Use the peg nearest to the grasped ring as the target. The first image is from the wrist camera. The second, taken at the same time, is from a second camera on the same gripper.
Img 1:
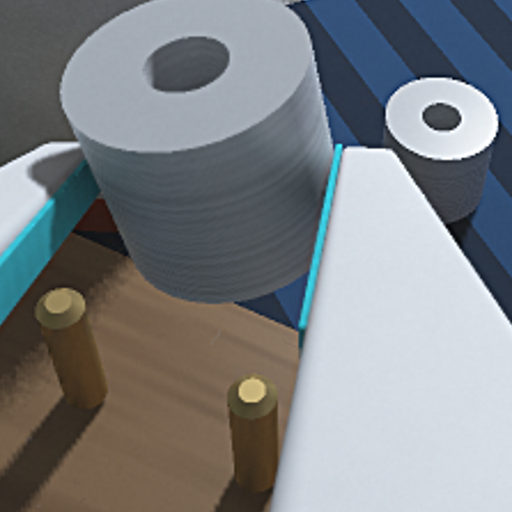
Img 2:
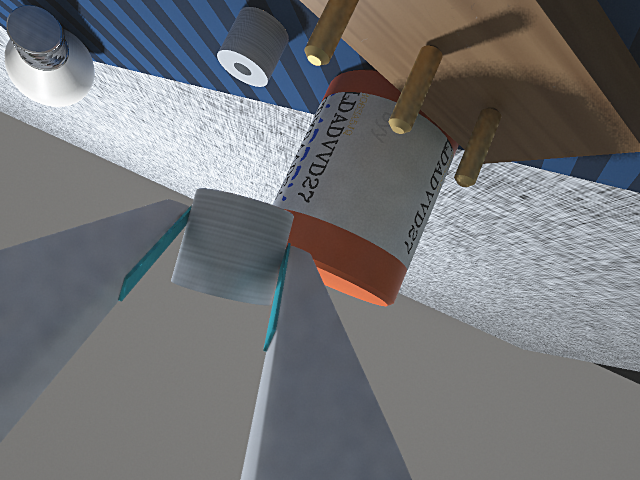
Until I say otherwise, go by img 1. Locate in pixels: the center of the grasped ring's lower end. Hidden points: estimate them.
(236, 218)
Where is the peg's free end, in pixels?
(252, 390)
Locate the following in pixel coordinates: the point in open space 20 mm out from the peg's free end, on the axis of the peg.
(247, 310)
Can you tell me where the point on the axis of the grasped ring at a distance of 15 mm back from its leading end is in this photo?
(202, 112)
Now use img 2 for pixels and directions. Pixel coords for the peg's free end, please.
(314, 60)
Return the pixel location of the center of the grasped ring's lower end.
(246, 202)
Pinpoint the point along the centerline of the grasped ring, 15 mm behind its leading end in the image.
(229, 266)
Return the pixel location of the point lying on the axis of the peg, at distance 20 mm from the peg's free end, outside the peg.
(280, 130)
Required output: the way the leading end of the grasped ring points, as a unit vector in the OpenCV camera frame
[0.25, -0.97, 0.07]
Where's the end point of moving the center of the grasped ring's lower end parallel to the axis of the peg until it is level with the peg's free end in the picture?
(316, 59)
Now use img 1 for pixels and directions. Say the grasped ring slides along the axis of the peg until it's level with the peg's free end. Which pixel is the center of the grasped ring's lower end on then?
(248, 397)
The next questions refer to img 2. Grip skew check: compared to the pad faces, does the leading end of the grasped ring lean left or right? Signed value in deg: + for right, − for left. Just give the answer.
-6
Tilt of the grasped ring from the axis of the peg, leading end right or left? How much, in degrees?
11 degrees left
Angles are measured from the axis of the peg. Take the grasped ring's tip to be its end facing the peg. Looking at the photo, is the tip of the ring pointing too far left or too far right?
It's pointing too far left.
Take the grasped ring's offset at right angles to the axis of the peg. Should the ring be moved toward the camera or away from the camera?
away from the camera
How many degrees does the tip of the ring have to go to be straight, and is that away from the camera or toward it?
3°, away from the camera
